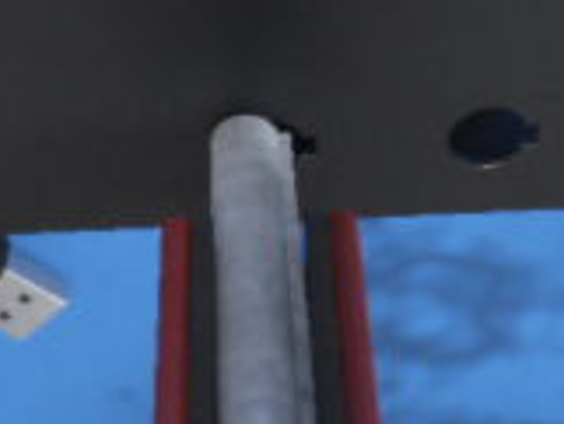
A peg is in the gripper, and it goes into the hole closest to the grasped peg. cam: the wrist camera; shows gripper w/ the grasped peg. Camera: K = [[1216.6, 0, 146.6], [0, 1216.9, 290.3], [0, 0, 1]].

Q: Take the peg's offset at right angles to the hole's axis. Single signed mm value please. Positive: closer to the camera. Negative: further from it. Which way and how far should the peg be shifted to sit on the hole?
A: -2.4
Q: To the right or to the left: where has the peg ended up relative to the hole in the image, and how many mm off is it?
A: To the left, 2.5 mm
